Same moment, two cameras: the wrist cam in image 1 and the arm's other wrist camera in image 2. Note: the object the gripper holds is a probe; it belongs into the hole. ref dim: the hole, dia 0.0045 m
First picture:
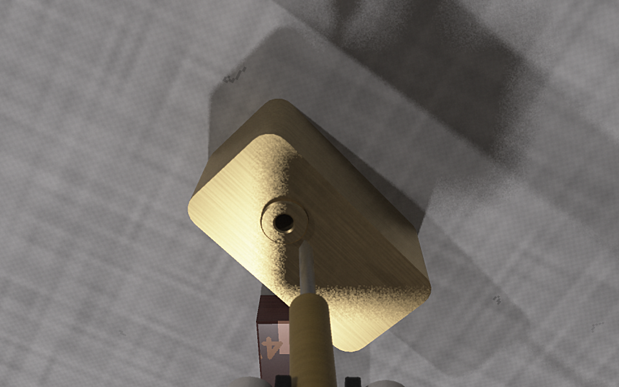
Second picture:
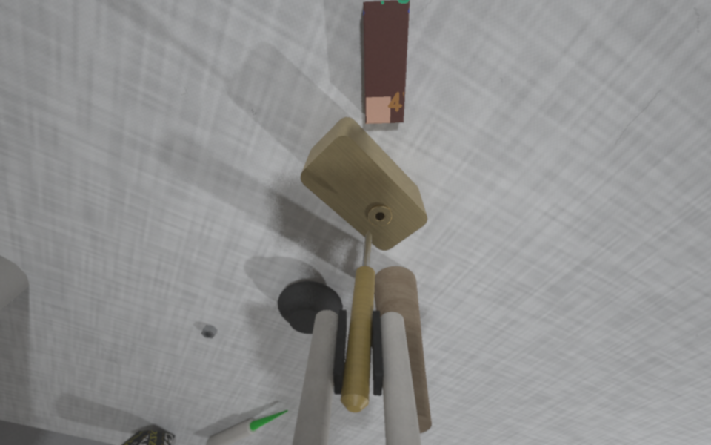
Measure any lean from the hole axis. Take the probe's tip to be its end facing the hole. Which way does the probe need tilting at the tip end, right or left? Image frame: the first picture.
Right

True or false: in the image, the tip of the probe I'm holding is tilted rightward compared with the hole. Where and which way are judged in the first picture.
False

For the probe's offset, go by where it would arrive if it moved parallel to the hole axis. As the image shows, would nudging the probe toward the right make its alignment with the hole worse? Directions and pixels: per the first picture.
Yes

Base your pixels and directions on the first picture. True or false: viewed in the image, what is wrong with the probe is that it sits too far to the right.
True

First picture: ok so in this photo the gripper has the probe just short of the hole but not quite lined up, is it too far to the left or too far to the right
too far to the right

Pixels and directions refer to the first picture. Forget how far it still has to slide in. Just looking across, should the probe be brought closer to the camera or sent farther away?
farther away
